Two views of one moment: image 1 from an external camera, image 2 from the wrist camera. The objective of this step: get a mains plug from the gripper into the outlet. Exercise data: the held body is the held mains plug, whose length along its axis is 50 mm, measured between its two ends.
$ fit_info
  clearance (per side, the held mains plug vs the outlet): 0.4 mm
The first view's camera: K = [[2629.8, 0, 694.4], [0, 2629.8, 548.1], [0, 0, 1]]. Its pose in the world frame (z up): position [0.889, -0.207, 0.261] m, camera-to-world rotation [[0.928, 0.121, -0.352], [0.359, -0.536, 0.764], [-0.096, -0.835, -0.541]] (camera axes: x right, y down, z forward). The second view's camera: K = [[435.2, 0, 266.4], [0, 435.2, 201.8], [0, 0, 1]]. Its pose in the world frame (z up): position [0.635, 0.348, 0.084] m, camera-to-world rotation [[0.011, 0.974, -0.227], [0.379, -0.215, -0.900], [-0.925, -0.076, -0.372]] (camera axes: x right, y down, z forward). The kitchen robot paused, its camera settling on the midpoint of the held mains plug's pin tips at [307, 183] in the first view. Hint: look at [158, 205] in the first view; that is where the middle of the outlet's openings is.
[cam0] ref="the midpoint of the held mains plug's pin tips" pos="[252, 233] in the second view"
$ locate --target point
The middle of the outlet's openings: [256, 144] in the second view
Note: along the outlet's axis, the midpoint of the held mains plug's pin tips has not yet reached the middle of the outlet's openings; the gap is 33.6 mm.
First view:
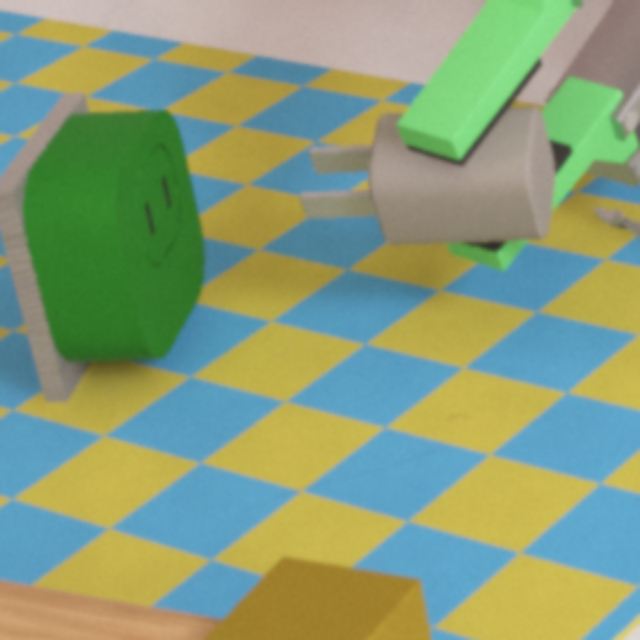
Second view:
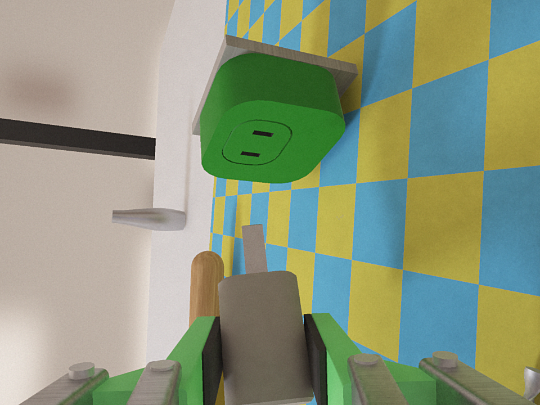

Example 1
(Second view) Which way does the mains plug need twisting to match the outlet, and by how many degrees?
Clockwise, 21°
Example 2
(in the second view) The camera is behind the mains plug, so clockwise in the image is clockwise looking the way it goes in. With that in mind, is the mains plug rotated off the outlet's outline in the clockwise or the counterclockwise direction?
It's rotated off in the counterclockwise direction.
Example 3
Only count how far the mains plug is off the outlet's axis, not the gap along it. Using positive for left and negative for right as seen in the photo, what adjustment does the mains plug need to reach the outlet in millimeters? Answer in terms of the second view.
-5 mm
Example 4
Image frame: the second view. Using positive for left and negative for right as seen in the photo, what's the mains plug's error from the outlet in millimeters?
+5 mm
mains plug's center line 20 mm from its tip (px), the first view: [401, 179]
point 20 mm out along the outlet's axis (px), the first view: [249, 201]
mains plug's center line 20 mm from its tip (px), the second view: [258, 295]
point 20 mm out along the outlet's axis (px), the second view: [262, 194]
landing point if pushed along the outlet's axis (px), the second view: [243, 145]
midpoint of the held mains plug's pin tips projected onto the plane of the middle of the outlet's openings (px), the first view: [152, 189]
